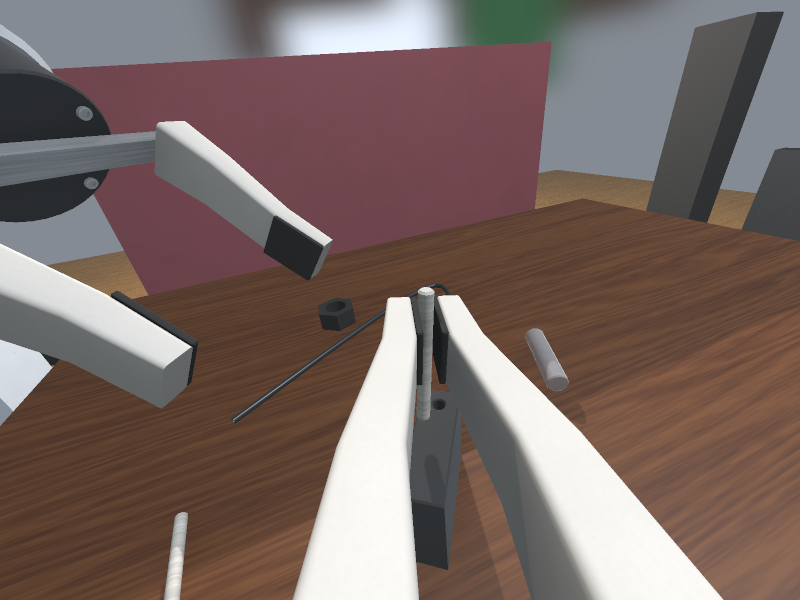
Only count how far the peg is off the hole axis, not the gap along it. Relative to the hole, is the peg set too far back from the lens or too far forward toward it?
Too far forward toward the lens, 13.1 mm.
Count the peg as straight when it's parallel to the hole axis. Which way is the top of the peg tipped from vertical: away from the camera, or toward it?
away
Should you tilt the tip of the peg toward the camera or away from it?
away
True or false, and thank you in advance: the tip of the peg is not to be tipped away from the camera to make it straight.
False
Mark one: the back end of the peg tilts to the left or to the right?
right
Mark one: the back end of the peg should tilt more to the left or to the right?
left
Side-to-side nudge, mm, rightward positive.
7.4 mm
